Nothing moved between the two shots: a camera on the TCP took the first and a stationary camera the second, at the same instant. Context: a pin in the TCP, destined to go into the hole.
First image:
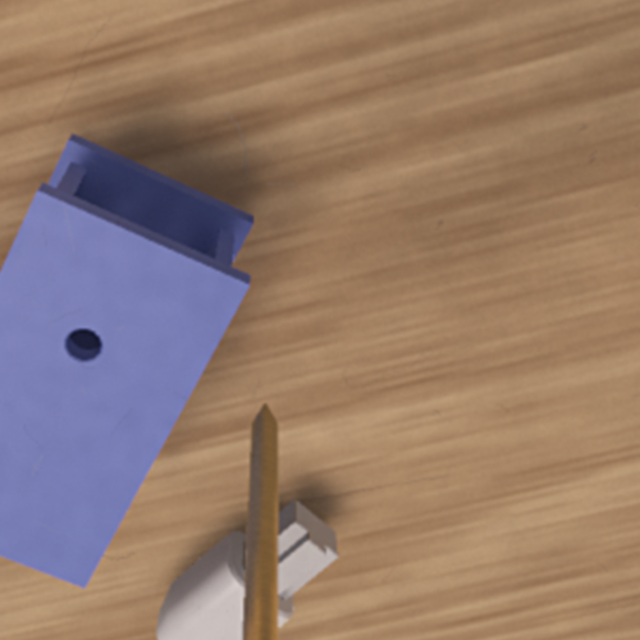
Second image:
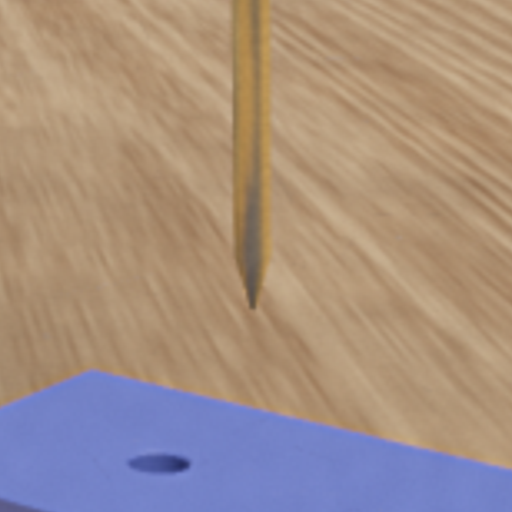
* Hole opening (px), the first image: (83, 345)
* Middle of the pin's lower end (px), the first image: (265, 404)
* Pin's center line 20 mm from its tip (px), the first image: (263, 485)
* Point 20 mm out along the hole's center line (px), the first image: (57, 420)
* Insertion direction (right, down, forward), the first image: [0.00, -0.32, 0.95]
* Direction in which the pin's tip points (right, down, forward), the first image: [0.00, -0.28, 0.96]
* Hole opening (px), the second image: (159, 462)
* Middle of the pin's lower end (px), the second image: (253, 309)
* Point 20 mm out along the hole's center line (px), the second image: (164, 257)
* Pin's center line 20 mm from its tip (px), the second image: (251, 124)
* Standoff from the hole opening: 7 mm
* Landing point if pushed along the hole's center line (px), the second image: (250, 373)
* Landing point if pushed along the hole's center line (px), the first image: (265, 379)

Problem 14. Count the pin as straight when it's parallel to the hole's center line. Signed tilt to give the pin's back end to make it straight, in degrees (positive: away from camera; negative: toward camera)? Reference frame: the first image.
+2°

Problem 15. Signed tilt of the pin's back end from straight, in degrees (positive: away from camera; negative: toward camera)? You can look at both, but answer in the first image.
-2°

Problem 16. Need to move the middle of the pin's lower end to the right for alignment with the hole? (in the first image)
No

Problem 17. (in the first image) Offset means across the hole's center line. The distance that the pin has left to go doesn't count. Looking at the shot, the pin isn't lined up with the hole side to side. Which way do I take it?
Left

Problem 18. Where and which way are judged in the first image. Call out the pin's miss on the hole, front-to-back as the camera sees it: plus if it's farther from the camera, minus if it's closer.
+1 mm

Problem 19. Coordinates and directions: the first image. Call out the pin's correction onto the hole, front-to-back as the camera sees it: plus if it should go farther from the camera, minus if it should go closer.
-1 mm
